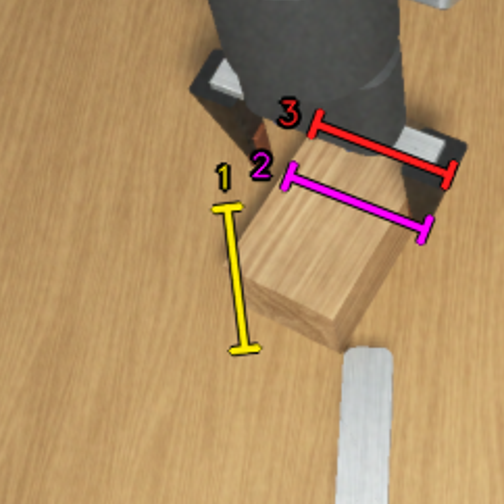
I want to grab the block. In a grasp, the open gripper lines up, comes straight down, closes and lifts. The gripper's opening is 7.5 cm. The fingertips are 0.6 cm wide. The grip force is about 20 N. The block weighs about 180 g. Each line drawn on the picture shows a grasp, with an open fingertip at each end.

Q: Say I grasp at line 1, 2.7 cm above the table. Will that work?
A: No.
